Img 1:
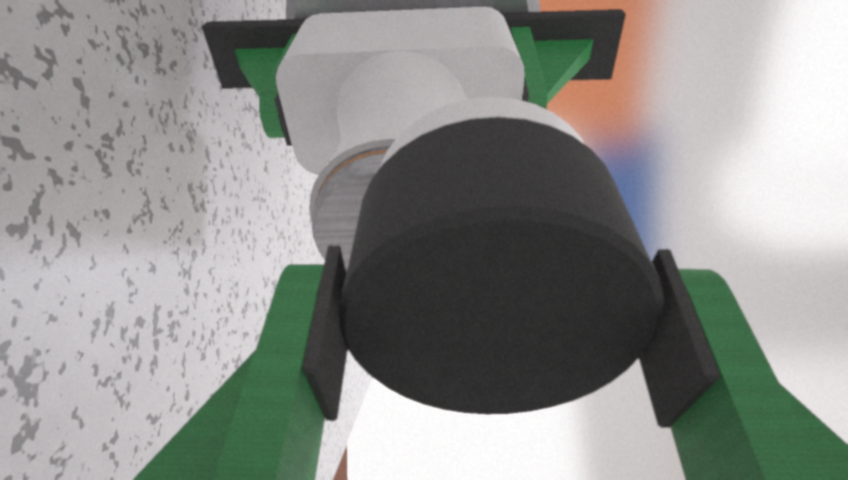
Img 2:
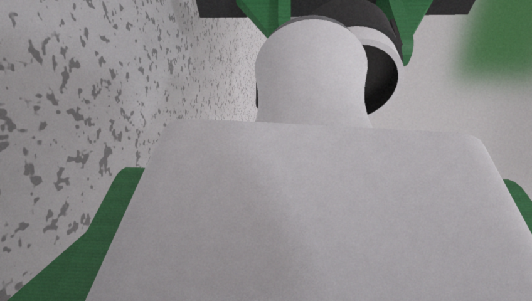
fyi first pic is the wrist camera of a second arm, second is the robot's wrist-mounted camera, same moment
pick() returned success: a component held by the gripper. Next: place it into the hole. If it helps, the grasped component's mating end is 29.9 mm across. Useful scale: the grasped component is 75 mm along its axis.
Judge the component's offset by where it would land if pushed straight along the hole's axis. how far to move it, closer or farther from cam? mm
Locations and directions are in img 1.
closer, 10.9 mm
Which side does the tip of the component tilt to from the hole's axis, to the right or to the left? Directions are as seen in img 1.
Right
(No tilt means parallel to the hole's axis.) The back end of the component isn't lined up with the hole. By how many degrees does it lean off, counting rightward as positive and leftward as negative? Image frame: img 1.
-2.2°
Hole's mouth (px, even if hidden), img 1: (483, 199)
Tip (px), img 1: (395, 239)
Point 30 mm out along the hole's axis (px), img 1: (475, 111)
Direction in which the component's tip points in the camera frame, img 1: [0.01, 0.67, -0.75]
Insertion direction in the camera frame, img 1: [-0.03, 0.67, -0.75]
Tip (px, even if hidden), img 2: (309, 61)
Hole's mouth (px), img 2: (350, 86)
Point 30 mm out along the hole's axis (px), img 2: (365, 153)
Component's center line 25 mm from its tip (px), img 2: (310, 116)
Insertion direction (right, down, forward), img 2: [0.04, -0.75, 0.67]
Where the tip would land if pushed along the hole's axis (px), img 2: (309, 57)
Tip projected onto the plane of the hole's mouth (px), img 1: (394, 248)
